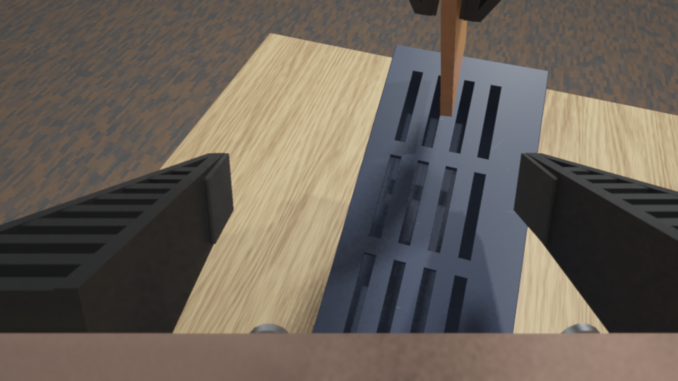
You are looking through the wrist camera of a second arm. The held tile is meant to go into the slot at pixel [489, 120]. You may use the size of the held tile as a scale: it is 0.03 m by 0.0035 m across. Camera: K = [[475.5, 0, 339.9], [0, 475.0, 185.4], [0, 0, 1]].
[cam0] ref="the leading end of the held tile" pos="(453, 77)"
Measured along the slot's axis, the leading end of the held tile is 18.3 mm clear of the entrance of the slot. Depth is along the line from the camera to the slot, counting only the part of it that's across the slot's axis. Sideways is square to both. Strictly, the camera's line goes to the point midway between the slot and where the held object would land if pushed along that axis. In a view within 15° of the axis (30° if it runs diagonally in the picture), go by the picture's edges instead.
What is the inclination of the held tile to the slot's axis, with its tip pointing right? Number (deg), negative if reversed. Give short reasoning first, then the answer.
Tip at (453, 77)
30 mm back along its center line: (456, 6)
If it were straight, that would be at (470, 9)
The difference has a component of 14.1 px left
At about 3.8 px/mm, that's 14.1 / 3.8 = 3.7 mm
Its back end leans asin(3.7 / 30) = 7° that way, so its tip points right
Answer: +7
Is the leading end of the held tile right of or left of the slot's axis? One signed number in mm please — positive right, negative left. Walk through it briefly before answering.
Tip at (453, 77), slot at (489, 120)
Gap along the axis ≈ 18.3 mm
Pushed straight in, it lands at (445, 109)
Its miss has a component of 45.5 px left
Scale that way ≈ 2.89 px/mm
Offset = 45.5 / 2.89 = 15.7 mm
Answer: -15.7
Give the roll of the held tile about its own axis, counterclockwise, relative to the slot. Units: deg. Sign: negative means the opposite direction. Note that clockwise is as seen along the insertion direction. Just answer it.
+2
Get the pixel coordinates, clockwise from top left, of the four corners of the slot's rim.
(490, 84), (501, 86), (488, 159), (476, 157)
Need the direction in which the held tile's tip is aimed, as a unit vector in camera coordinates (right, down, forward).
[0.18, 0.44, 0.88]
